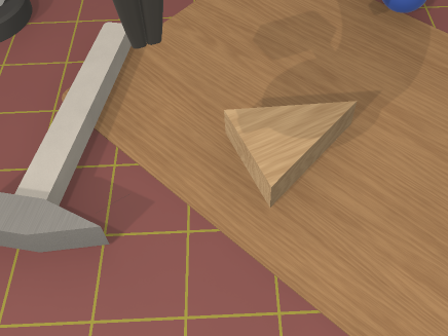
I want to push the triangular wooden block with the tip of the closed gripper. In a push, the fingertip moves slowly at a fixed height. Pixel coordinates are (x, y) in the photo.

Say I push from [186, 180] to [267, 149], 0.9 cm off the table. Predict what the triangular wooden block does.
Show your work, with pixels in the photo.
In the photo, it goes mostly right.
The center of mass is at [283, 141]. Projected to the push's height, it's at [283, 146].
The push's line passes through the center of mass.
Pushing right, through the center of mass, slides it with almost no turn.
Answer: It slides along with almost no turn.
